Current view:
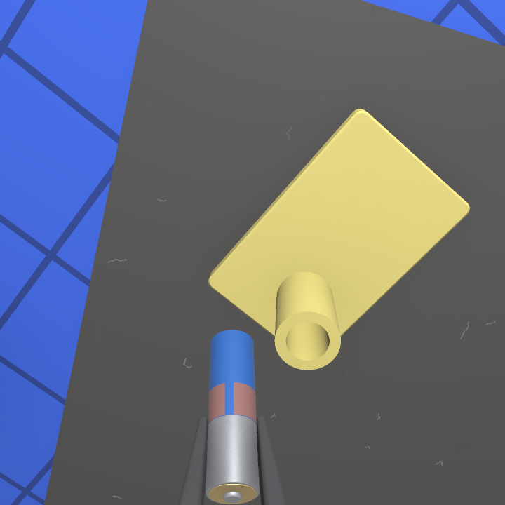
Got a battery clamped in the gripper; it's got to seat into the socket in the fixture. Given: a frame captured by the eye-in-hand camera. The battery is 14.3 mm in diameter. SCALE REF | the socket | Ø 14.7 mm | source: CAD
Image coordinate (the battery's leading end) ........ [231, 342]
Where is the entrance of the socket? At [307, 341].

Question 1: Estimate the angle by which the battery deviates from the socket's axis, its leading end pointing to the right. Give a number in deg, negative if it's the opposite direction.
-6

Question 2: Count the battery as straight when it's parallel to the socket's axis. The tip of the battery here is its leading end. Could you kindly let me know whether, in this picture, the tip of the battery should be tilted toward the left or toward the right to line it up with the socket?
The tip should be tilted toward the right.

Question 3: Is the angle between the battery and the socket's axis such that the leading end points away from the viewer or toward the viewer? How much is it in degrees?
24° toward

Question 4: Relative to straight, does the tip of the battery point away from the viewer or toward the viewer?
toward
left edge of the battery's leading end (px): [210, 342]
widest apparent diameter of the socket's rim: 44 px
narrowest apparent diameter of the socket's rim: 38 px
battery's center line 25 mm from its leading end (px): [232, 410]
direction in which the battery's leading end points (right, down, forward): [-0.03, -0.70, 0.72]
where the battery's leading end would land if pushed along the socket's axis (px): [233, 336]
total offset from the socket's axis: 25.3 mm
